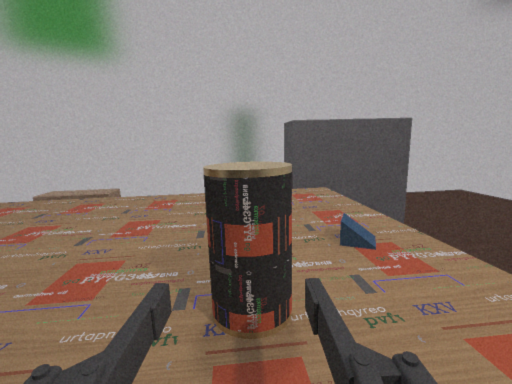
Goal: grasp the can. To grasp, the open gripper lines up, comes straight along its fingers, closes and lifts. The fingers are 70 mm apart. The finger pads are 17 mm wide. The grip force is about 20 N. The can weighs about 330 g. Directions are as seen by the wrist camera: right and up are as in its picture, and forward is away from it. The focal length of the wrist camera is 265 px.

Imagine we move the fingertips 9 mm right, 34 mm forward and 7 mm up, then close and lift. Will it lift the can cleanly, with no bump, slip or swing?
No.
